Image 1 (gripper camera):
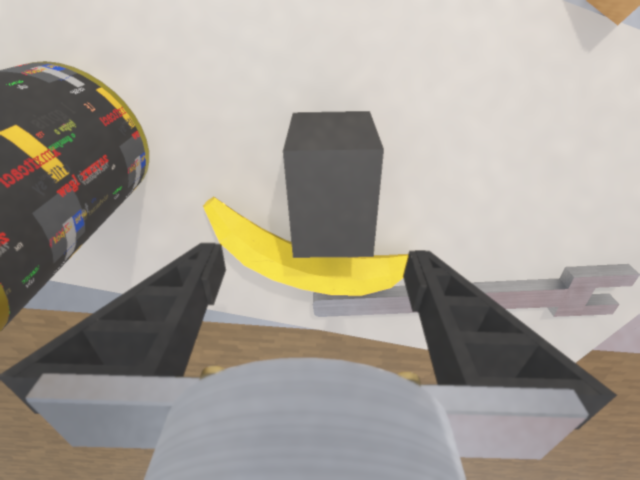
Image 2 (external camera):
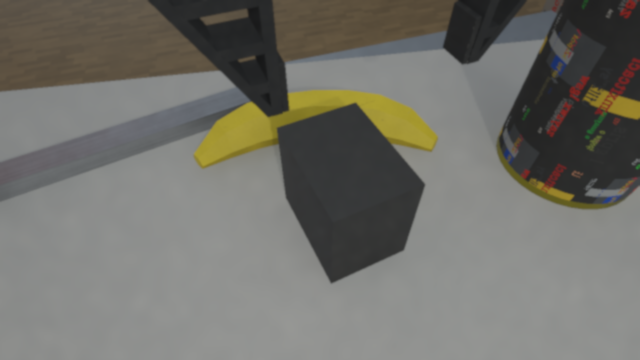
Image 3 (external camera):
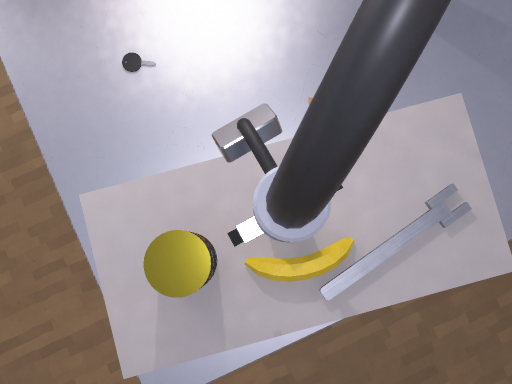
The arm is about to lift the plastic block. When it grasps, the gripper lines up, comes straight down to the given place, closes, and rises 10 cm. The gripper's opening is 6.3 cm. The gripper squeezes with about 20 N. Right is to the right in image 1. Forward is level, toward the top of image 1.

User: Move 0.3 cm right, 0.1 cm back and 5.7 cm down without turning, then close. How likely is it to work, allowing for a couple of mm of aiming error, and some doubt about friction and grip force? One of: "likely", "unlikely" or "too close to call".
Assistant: likely

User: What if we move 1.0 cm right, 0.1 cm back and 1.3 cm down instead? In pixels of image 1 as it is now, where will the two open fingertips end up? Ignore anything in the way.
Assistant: (258, 236) and (423, 242)

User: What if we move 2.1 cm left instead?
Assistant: (164, 256) and (345, 262)

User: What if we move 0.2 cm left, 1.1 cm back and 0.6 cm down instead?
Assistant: (227, 269) and (391, 275)

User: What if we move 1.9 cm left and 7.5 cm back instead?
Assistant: (211, 375) and (341, 379)

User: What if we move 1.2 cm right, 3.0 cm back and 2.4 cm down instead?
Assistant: (275, 272) and (411, 276)

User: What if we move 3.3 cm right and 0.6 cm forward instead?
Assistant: (318, 244) and (504, 250)

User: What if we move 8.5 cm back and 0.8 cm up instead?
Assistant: (250, 402) and (381, 406)

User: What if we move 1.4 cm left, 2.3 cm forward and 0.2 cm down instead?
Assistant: (167, 194) and (371, 202)
